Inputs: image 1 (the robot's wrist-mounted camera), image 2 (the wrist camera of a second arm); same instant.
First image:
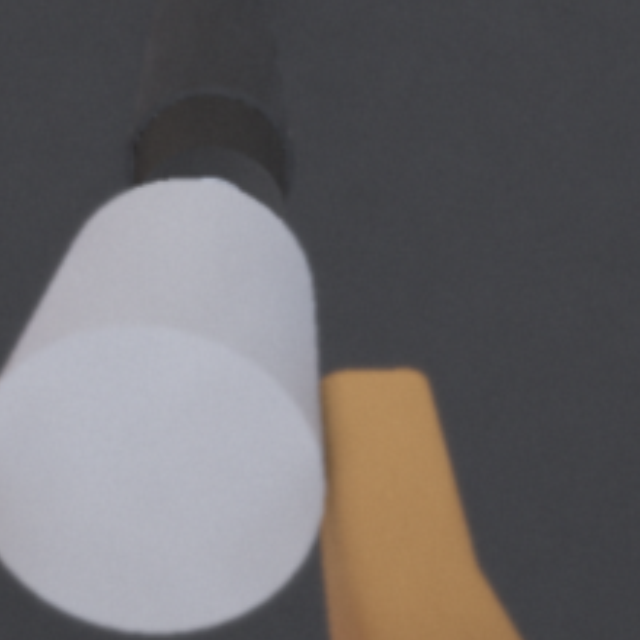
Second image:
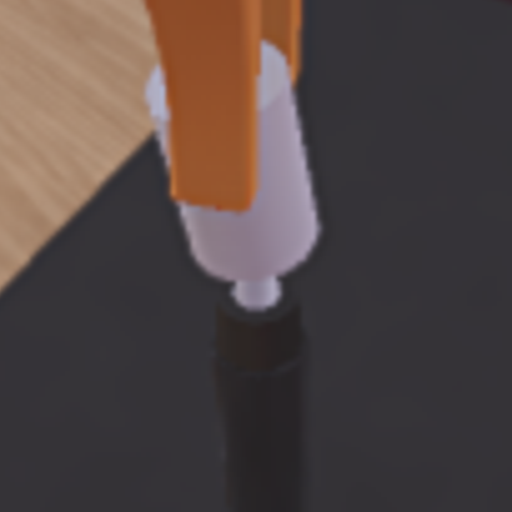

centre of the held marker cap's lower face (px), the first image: [186, 299]
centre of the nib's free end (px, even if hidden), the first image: [208, 254]
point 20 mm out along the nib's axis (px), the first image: [206, 389]
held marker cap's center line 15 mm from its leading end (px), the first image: [168, 380]
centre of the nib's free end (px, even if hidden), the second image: [255, 259]
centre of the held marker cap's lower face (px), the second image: [254, 235]
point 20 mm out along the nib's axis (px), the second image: [251, 159]
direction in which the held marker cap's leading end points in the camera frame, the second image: [0.11, 0.69, 0.71]
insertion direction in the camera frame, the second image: [-0.04, 0.72, 0.70]
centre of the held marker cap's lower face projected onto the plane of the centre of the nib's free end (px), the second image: [256, 267]
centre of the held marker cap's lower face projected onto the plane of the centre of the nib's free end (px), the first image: [188, 259]
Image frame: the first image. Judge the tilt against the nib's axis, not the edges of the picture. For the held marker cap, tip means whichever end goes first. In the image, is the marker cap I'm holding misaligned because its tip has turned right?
Yes
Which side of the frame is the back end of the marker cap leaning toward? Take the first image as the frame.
Left
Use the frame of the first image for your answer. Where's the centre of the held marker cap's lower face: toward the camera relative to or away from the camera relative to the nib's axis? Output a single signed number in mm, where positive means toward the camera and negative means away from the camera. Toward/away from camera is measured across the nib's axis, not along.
-0.5
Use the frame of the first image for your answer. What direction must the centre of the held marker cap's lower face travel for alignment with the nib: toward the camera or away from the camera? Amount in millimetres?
0.5 mm toward
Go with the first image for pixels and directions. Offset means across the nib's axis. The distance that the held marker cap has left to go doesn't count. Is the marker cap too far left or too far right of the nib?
left
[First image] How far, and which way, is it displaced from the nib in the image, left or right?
1.6 mm left
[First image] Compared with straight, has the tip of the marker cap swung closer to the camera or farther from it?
farther
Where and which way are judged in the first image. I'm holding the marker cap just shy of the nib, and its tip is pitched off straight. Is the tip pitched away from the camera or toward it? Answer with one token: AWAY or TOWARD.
AWAY
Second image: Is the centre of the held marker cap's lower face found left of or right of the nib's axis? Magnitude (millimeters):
0.0 mm
